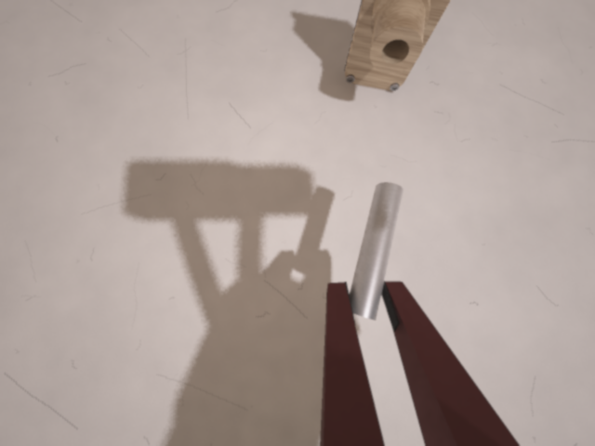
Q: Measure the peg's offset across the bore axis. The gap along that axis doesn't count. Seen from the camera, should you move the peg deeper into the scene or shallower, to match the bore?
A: Shallower

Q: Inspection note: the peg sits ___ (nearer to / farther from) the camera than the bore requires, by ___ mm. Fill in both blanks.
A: Farther from, 2 mm

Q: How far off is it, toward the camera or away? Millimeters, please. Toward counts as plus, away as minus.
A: -2 mm

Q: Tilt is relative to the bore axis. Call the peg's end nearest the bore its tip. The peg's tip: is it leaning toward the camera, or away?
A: away

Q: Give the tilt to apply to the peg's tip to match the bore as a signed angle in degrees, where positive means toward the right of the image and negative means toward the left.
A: -6°

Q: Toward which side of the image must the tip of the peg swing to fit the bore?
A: Left

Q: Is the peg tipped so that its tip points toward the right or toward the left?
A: Its tip points toward the right.

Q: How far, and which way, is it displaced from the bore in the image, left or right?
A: 5 mm right

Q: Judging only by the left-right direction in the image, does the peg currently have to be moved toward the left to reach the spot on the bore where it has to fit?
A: Yes
